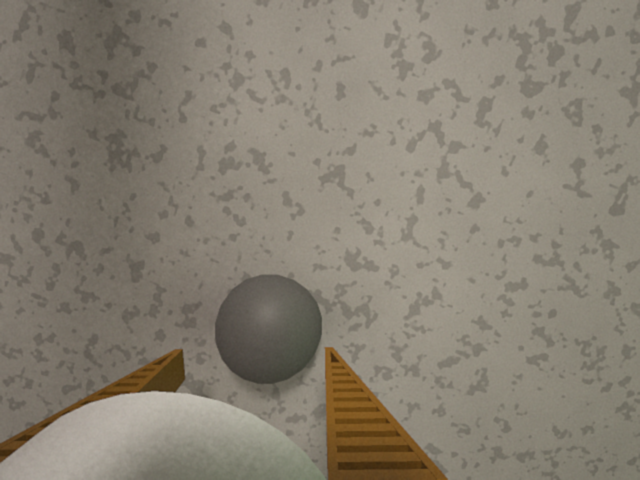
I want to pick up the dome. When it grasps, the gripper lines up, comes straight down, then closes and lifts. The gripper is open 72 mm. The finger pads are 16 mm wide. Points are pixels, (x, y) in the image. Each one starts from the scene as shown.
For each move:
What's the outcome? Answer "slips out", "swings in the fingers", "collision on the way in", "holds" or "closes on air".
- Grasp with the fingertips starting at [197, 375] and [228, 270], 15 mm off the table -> slips out
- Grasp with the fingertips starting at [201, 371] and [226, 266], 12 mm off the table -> slips out
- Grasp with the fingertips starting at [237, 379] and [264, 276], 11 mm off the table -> holds
